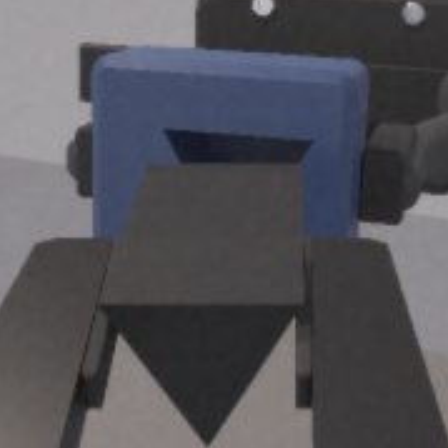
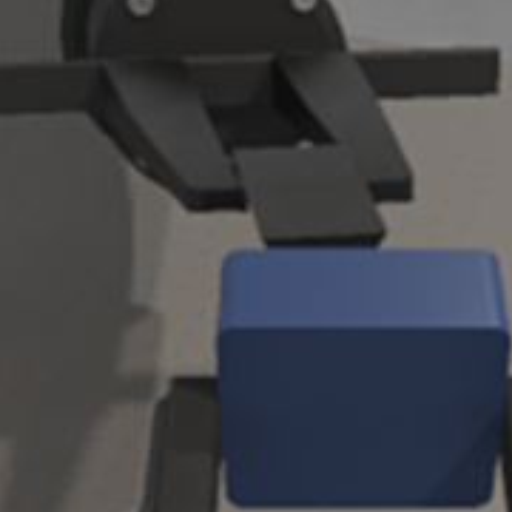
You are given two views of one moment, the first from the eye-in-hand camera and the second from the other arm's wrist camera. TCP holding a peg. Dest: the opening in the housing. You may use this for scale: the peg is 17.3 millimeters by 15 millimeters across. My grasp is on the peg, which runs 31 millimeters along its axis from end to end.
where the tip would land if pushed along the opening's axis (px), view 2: [324, 332]
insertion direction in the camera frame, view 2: [0.00, 0.68, -0.73]
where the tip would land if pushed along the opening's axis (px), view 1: [250, 181]
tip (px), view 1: [226, 204]
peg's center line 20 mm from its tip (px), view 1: [212, 290]
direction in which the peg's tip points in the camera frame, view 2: [0.17, 0.52, -0.84]
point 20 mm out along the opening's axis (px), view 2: [337, 237]
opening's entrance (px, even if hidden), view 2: [339, 331]
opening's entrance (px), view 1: [236, 178]
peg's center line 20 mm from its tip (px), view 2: [300, 208]
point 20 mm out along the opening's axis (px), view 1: [194, 216]
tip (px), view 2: [324, 269]
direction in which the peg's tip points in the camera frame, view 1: [0.00, -0.45, 0.89]

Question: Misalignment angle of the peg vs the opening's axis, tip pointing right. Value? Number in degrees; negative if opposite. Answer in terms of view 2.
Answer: 10

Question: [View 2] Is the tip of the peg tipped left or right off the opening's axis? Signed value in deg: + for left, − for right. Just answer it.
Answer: -10

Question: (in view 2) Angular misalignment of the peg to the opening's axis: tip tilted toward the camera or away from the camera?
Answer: toward

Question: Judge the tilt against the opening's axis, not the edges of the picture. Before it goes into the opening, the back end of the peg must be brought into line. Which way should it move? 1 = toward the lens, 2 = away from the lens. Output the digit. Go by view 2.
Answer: 1

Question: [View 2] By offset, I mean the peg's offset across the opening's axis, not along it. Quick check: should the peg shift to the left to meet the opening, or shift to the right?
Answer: It should shift to the right.
